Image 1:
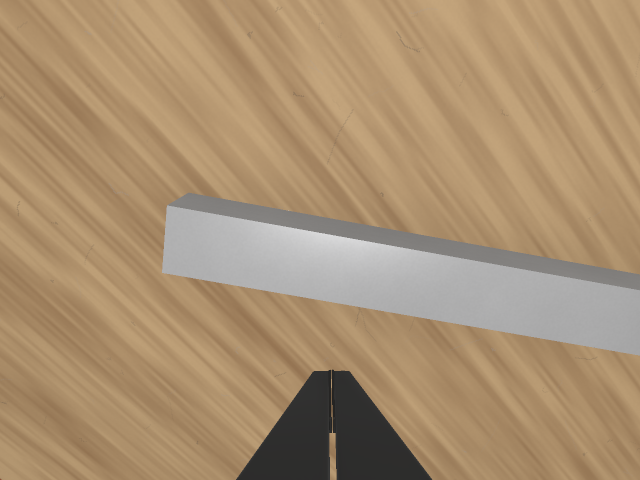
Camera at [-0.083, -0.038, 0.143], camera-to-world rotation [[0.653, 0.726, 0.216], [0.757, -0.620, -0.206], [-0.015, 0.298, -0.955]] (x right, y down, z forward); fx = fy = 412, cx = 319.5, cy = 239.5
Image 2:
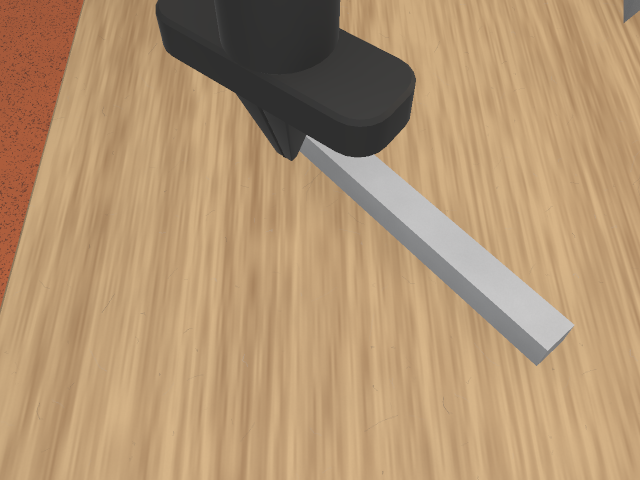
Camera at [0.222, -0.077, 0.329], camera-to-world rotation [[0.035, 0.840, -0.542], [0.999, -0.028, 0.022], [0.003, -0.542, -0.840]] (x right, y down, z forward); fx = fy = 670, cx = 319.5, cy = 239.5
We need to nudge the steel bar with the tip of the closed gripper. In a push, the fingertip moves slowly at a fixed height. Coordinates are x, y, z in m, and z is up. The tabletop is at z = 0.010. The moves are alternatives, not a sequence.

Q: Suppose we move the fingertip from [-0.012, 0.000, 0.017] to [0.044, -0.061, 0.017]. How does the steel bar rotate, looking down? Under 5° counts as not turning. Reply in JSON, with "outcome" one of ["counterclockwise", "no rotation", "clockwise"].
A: {"outcome": "clockwise"}

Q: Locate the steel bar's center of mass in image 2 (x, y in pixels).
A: [395, 205]

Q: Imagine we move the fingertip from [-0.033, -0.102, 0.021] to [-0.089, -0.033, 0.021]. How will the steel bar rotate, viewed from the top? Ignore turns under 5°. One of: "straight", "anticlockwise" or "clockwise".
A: clockwise

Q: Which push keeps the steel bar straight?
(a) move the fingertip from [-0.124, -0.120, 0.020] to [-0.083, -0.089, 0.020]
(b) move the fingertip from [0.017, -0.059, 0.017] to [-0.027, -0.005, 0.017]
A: (a)

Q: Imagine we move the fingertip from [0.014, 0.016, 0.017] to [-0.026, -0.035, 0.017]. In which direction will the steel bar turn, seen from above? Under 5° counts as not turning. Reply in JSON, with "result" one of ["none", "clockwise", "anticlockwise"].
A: {"result": "none"}

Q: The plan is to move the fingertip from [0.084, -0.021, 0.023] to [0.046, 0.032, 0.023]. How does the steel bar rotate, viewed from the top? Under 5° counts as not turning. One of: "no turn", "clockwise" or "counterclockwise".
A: counterclockwise

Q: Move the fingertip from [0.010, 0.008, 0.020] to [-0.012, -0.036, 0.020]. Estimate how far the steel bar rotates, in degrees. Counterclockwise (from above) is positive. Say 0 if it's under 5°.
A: 0

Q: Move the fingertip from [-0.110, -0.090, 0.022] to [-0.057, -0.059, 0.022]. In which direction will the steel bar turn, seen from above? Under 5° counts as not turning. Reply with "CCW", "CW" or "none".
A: none

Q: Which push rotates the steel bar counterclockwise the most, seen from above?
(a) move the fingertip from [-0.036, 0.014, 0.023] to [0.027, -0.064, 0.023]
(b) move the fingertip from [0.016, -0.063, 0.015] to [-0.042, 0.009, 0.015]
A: (a)
